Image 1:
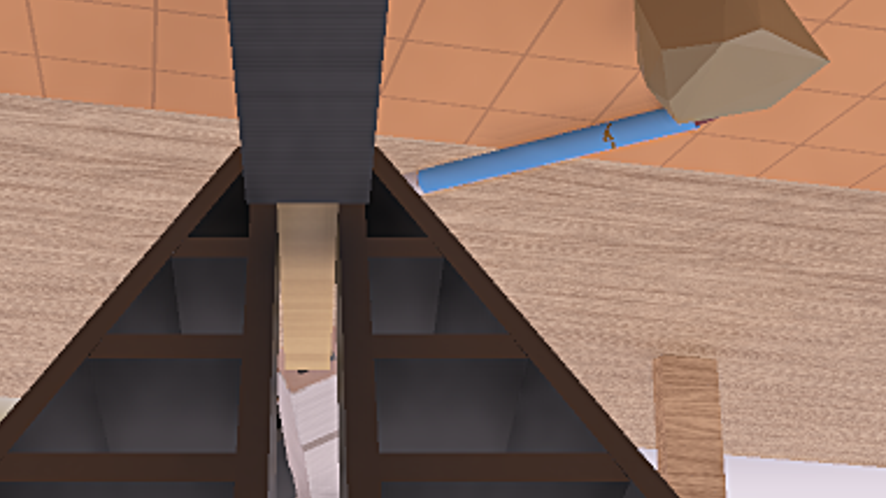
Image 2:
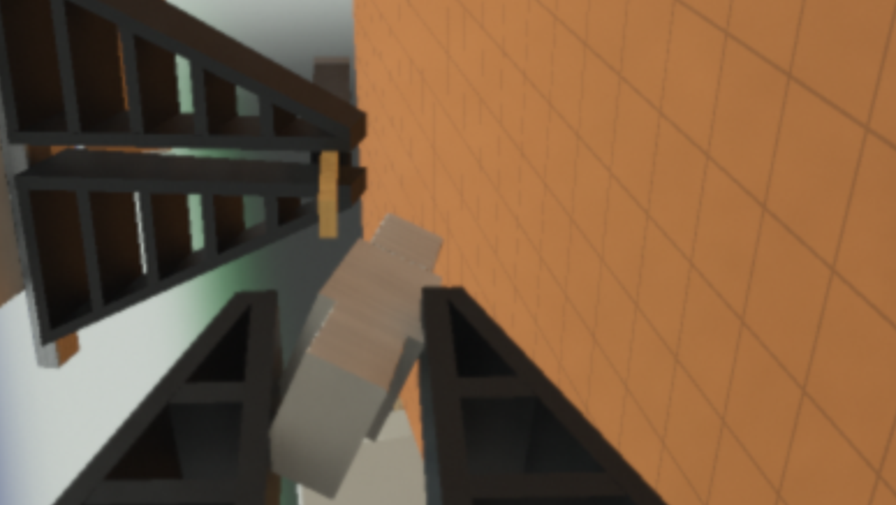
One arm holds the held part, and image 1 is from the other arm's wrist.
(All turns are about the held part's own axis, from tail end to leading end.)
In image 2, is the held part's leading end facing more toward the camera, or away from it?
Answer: Away

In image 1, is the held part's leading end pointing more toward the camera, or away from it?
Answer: Toward

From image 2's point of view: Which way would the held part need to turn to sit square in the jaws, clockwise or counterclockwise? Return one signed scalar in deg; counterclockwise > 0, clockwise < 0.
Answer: 25
